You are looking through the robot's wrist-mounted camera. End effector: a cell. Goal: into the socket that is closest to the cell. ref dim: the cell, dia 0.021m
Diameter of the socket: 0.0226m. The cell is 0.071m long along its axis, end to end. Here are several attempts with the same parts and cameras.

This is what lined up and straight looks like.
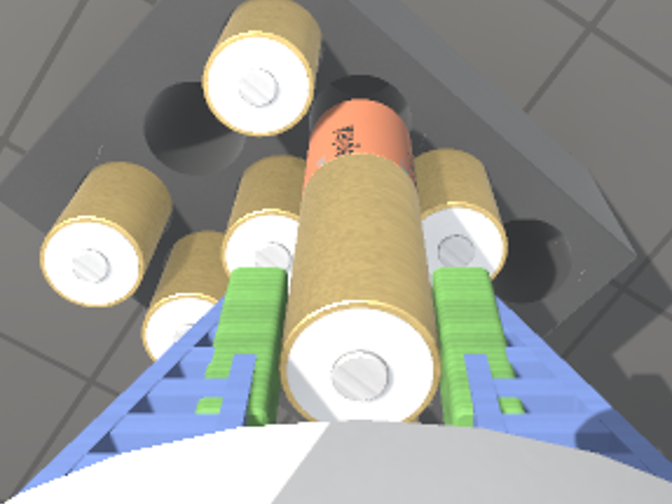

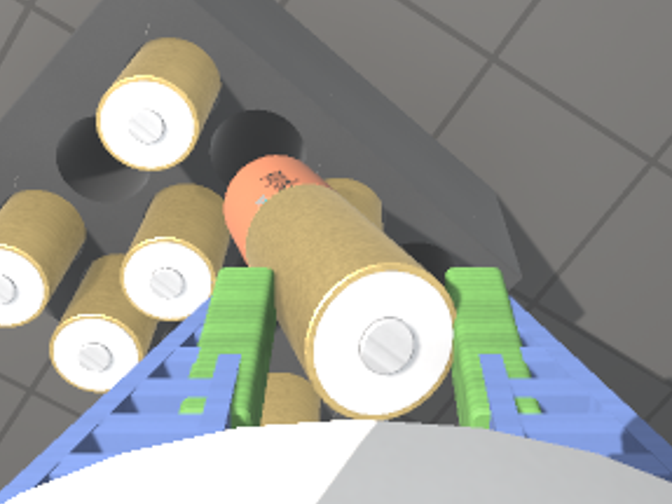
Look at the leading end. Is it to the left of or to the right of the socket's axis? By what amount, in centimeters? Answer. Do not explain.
Right, 0.61 cm
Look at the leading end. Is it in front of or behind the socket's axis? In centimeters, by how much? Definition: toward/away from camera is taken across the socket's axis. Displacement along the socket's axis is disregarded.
In front, 0.23 cm
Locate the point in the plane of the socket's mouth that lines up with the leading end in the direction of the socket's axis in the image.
(285, 150)
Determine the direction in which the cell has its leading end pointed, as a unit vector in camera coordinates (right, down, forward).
[-0.30, -0.09, 0.95]
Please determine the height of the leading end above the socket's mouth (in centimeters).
2.65 cm

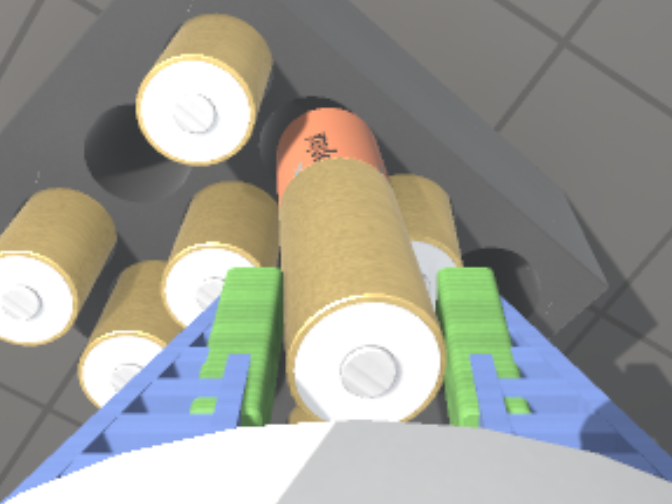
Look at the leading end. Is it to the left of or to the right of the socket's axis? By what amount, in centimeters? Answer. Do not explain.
Right, 0.30 cm
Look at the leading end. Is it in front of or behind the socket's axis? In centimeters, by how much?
Behind, 0.09 cm
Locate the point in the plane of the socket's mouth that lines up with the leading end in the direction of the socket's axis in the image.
(327, 152)
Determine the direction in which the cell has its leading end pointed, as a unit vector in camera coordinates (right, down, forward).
[-0.11, -0.28, 0.95]
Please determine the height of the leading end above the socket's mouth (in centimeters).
0.13 cm
